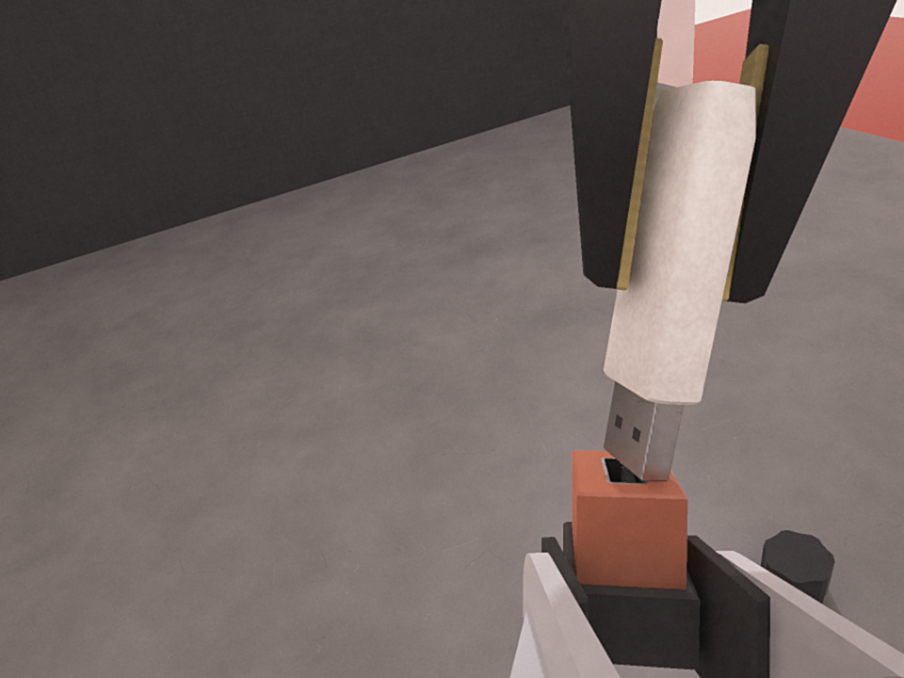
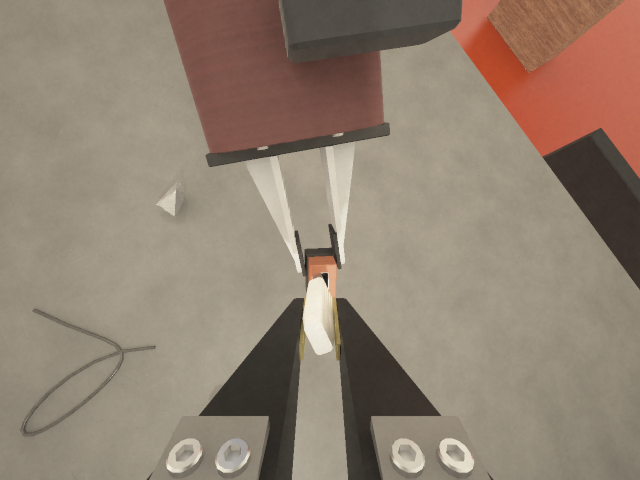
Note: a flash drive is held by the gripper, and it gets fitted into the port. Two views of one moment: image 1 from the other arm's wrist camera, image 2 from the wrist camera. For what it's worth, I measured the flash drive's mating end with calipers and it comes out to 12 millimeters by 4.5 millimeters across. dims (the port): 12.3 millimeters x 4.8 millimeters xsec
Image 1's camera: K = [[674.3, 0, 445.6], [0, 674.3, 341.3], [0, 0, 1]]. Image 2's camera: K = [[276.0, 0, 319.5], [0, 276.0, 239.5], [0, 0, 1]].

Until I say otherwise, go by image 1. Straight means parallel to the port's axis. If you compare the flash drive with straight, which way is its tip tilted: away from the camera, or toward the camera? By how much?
Away from the camera, 4 degrees
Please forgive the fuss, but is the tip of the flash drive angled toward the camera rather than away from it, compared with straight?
No
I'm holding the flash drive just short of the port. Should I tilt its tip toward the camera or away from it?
Toward the camera.
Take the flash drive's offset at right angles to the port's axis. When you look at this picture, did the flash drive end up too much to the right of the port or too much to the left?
right
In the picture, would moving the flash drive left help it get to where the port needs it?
Yes
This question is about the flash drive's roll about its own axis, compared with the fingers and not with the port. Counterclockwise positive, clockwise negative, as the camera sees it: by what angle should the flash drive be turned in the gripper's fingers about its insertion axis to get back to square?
-23°
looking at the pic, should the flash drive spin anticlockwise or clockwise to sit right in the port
clockwise
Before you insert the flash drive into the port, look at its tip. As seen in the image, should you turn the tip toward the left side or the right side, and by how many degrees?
The right side, 9 degrees
